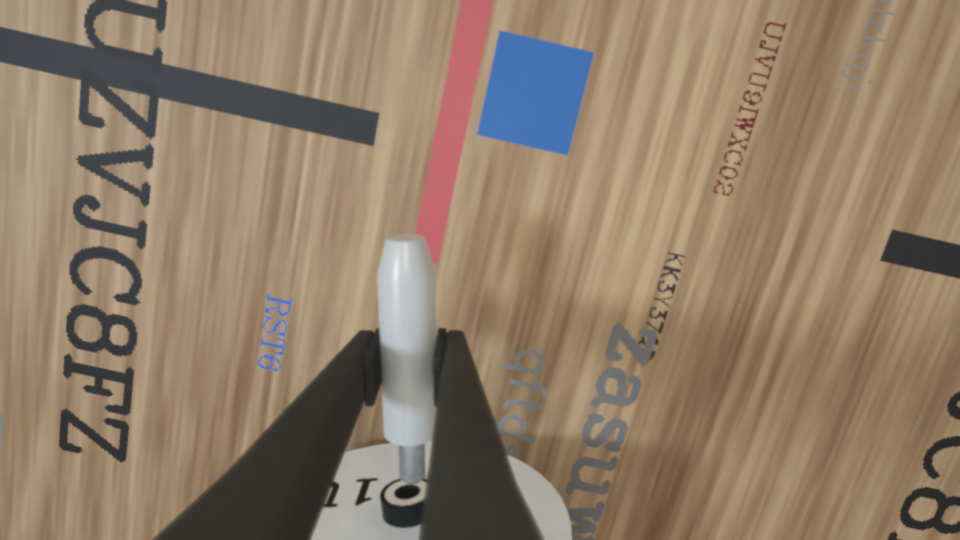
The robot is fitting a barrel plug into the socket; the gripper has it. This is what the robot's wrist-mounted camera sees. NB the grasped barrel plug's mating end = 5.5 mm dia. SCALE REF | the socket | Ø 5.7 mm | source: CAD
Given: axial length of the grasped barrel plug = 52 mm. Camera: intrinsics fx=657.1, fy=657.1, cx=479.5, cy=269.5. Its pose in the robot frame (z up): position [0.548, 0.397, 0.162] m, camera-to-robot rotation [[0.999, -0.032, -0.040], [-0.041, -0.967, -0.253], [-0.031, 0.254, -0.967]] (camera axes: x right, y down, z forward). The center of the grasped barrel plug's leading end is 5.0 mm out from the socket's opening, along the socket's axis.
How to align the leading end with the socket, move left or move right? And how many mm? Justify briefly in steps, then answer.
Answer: Leading end at [412, 479], socket at [407, 491]
Gap along the axis ≈ 5.0 mm
Pushed straight in, it lands at [414, 499]
Its miss has a component of 6.7 px right
Scale that way ≈ 4.68 px/mm
Offset = 6.7 / 4.68 = 1.4 mm
=> Left, 1.4 mm
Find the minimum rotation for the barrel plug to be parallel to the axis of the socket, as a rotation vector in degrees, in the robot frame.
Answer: [0, 0, 4]
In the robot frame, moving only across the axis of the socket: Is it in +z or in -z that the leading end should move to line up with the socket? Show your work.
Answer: Move right ≈ -1.4 mm, along [0.98, 0.03, -0.20]
Move away from the camera ≈ 3.3 mm, along [-0.20, -0.01, -0.98]
z: -1.4 × -0.2 + 3.3 × -0.98 = -3.0 mm
=> -z
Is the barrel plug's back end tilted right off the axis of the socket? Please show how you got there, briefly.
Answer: Leading end at [412, 479]
50 mm back along its center line: [405, 248]
If it were straight, that would be at [386, 249]
The difference has a component of 18.8 px right
At about 5.23 px/mm, that's 18.8 / 5.23 = 3.6 mm
Its back end leans asin(3.6 / 50) = 4° that way, so its leading end points left
=> Yes
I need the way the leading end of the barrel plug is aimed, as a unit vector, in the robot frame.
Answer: [-0.04, -1.00, 0.00]
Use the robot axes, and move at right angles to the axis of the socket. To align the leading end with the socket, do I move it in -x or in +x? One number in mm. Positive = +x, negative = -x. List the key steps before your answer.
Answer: Move right ≈ -1.4 mm, along [0.98, 0.03, -0.20]
Move away from the camera ≈ 3.3 mm, along [-0.20, -0.01, -0.98]
x: -1.4 × 0.98 + 3.3 × -0.2 = -2.0 mm
=> -2.0
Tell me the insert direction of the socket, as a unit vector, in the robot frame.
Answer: [0.03, -1.00, 0.00]
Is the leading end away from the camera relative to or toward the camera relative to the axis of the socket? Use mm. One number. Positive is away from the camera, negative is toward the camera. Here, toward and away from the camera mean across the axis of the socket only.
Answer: -3.3
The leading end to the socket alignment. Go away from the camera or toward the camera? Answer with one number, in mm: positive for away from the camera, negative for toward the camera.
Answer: 3.3
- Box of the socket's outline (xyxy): [394, 484, 420, 499]
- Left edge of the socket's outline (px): [394, 494]
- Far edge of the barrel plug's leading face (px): [412, 474]
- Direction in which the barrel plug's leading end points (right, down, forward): [0.00, 0.97, 0.26]
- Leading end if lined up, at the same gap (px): [404, 471]
